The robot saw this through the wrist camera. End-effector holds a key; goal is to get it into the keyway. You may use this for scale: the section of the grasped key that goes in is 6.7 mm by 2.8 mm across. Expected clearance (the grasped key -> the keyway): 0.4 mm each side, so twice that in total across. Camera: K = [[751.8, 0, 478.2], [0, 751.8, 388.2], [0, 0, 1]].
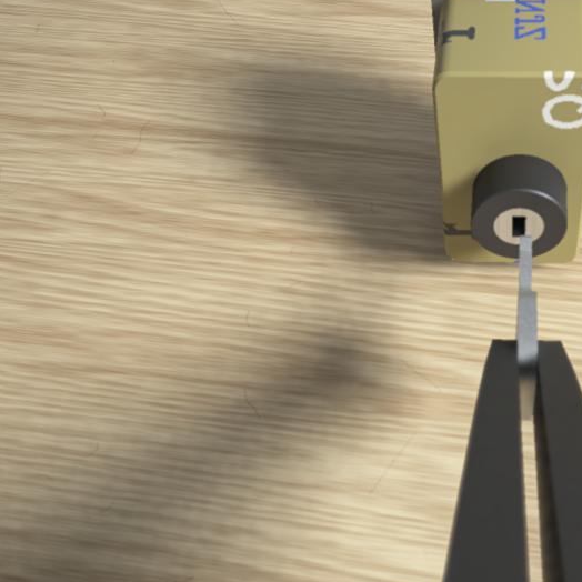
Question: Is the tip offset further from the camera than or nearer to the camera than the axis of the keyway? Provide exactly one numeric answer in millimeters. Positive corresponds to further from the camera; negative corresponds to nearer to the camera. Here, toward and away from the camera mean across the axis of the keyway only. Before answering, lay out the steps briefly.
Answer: Tip at [525, 238], keyway at [518, 226]
Gap along the axis ≈ 7.3 mm
Pushed straight in, it lands at [525, 217]
Its miss has a component of 9.7 px nearer to the camera
Scale that way ≈ 2.87 px/mm
Offset = 9.7 / 2.87 = 3.4 mm
Answer: -3.4
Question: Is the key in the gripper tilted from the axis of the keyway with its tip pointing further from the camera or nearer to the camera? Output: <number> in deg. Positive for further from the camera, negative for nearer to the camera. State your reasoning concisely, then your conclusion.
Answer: If it were straight, the key would be seen about 46° from end-on
It's seen about 41° from end-on
Its back end leans 46 - 41 = 5° nearer to the camera, so its tip points further from the camera
Answer: 5
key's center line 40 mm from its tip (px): [524, 364]
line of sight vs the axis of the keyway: 45°
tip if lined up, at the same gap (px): [518, 248]
